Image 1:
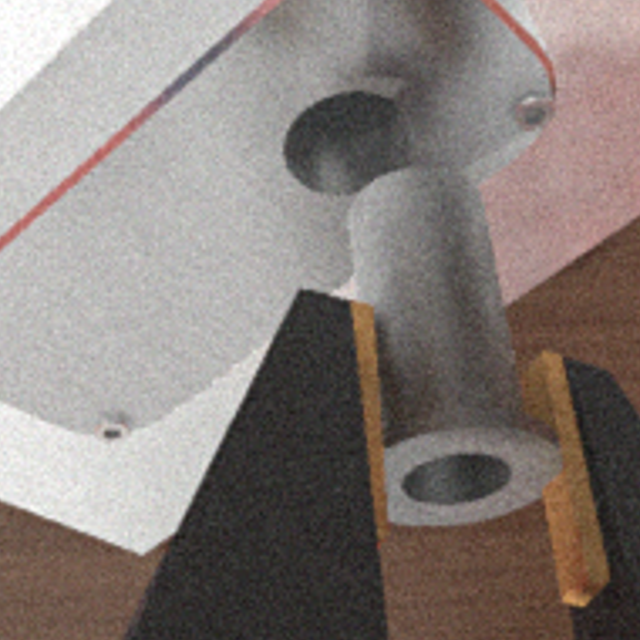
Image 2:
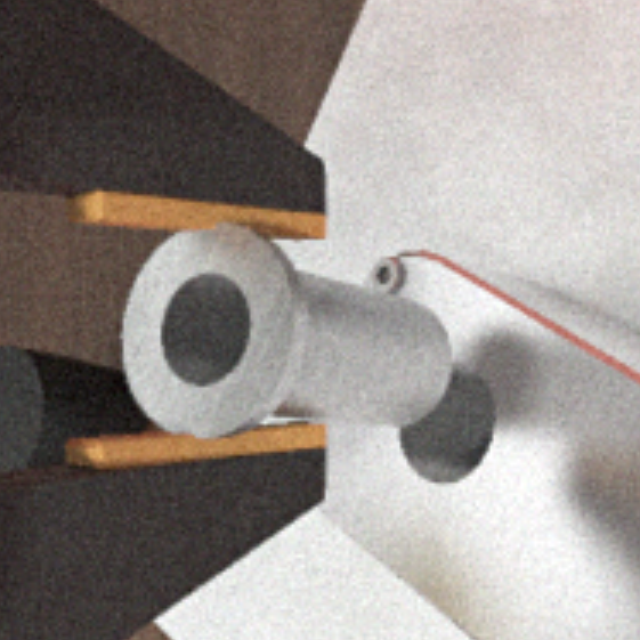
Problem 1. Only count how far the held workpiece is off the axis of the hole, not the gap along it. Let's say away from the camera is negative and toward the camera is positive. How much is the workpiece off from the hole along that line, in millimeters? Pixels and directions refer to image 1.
-3 mm
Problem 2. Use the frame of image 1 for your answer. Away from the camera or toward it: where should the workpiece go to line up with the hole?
Toward it
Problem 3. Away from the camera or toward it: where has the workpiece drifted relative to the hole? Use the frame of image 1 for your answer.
Away from it
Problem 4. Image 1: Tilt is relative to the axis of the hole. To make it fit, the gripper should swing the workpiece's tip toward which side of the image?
Left
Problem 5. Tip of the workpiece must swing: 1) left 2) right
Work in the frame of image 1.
1
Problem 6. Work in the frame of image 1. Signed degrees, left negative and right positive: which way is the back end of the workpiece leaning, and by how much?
-5°
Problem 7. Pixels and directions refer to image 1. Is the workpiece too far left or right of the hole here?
right
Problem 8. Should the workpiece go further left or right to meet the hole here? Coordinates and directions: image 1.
left
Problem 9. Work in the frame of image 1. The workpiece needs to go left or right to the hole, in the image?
Left
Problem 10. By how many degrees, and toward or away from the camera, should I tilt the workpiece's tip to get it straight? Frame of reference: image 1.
7 degrees, away from the camera.
